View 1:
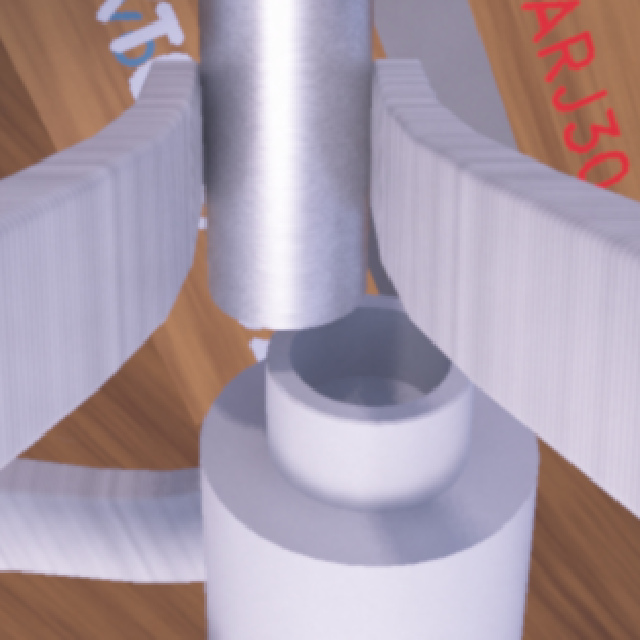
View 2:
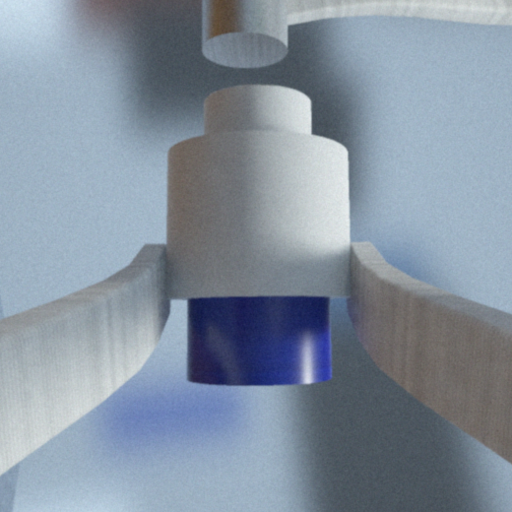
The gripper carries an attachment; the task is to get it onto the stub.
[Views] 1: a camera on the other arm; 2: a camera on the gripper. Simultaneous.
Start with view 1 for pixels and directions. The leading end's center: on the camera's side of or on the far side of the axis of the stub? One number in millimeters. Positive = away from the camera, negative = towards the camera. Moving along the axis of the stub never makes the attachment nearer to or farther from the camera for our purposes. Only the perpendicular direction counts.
-2.1
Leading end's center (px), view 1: [370, 353]
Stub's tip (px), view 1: [287, 281]
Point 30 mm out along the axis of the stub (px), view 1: [288, 494]
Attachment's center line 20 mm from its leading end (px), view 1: [366, 494]
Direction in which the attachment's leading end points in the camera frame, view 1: [0.00, -0.91, -0.41]
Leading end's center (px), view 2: [257, 103]
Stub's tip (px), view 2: [245, 51]
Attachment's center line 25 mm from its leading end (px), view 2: [258, 217]
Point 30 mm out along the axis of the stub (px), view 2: [245, 196]
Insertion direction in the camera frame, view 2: [-0.01, -0.99, 0.12]
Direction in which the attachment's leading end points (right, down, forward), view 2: [-0.01, -0.99, 0.12]
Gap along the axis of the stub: 7.8 mm
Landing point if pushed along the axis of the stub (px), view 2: [257, 68]
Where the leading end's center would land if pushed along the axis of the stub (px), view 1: [372, 294]
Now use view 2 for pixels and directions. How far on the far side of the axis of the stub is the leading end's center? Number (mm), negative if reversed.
+9.1
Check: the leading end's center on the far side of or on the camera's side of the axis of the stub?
Far side
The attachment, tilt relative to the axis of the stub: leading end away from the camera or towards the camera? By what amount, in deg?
0°
